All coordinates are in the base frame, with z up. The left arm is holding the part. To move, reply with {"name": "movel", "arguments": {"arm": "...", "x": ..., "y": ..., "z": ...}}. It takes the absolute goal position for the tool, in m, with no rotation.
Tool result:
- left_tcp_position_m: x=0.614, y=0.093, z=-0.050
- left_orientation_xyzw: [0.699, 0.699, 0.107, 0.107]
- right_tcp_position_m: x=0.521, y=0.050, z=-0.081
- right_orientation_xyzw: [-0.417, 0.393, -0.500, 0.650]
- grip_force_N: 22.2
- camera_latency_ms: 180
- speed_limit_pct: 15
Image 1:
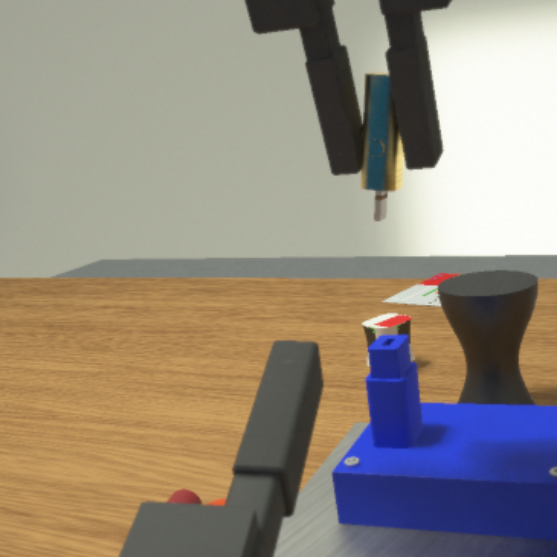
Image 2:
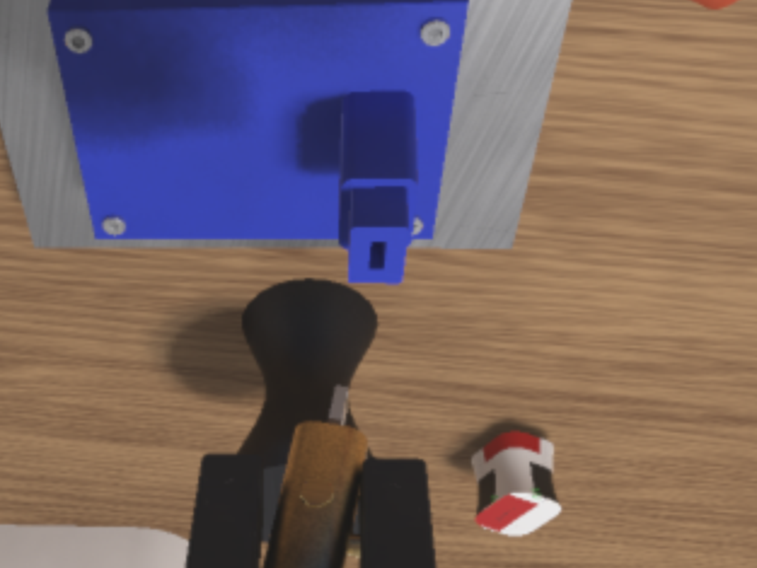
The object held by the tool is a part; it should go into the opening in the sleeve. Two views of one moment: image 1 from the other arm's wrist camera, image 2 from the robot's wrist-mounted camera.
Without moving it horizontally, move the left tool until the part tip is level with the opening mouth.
{"name": "movel", "arguments": {"arm": "left", "x": 0.614, "y": 0.093, "z": -0.095}}
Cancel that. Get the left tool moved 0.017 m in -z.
{"name": "movel", "arguments": {"arm": "left", "x": 0.614, "y": 0.093, "z": -0.067}}
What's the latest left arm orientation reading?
[0.699, 0.699, 0.107, 0.107]
